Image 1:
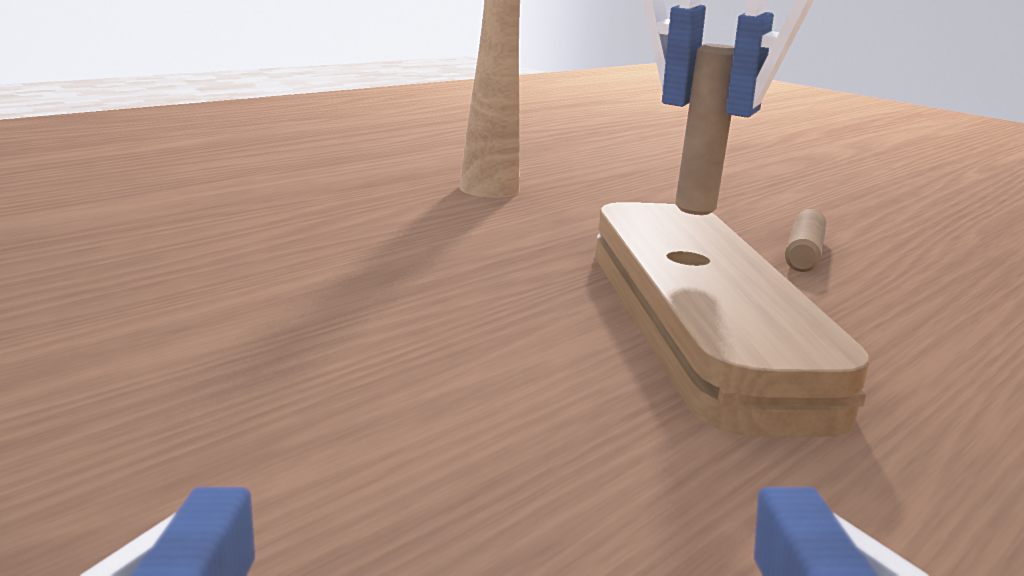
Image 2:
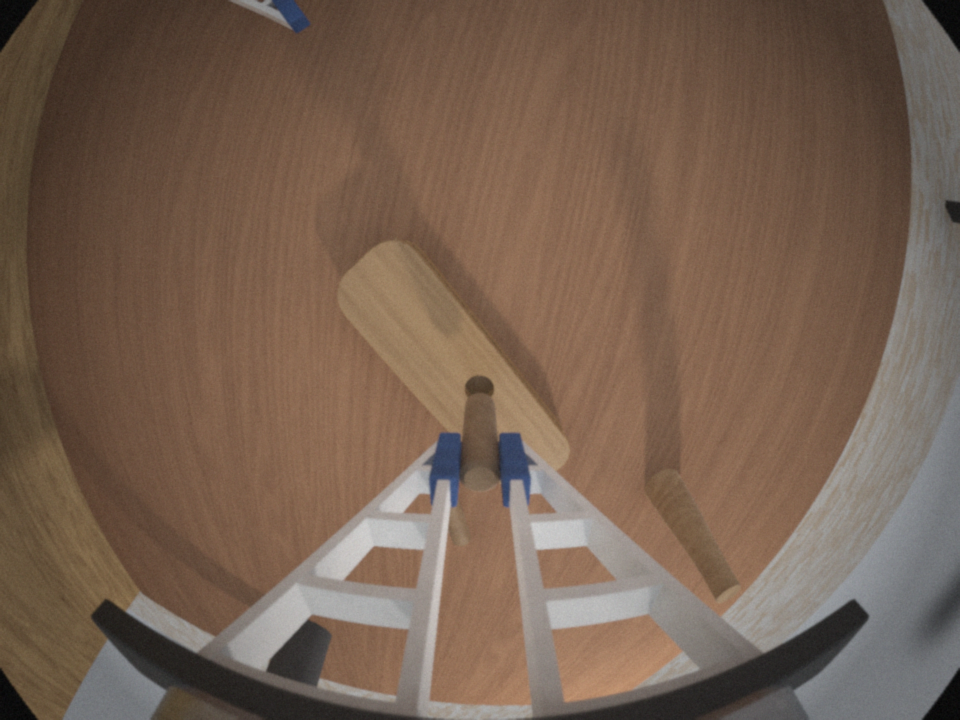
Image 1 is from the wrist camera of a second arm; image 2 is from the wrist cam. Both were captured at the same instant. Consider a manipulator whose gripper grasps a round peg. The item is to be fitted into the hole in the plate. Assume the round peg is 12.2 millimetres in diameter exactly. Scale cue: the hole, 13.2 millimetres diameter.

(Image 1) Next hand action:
It's lined up and straight, so guide it straight in.
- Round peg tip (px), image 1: (694, 210)
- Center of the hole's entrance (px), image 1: (688, 258)
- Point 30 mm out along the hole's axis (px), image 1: (702, 160)
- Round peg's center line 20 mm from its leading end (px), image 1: (705, 144)
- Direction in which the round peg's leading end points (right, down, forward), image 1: [-0.07, 0.93, 0.36]
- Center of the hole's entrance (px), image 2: (479, 389)
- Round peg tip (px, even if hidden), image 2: (479, 405)
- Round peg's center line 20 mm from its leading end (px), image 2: (479, 430)
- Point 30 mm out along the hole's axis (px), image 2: (479, 422)
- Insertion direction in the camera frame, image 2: [0.00, -0.33, 0.94]
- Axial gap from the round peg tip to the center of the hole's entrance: 15 mm
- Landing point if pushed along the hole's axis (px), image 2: (479, 390)
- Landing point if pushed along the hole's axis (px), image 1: (687, 257)
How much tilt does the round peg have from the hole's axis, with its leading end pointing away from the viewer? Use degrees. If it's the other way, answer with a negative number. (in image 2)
-0.1
